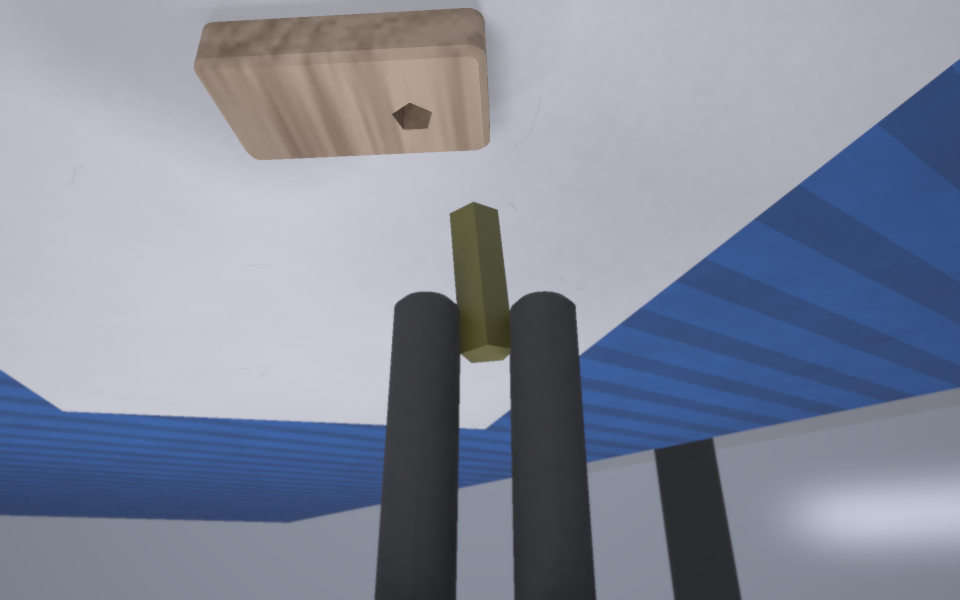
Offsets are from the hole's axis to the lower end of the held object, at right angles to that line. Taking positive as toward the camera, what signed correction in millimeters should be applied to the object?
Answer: -20 mm
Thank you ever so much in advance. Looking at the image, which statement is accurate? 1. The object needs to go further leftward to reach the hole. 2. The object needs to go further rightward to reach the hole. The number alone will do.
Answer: 1
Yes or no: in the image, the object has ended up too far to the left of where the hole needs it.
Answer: No
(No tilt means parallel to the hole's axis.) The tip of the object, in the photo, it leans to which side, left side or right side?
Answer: left
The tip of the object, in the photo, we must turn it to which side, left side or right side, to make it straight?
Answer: right
